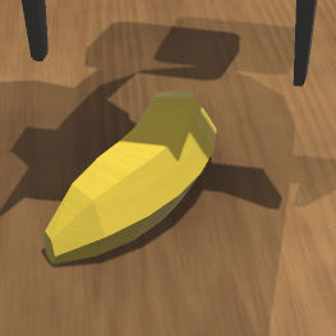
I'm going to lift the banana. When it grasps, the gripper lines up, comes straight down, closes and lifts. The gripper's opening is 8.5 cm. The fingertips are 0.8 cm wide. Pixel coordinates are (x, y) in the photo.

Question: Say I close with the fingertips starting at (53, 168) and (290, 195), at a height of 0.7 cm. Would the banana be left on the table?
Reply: No
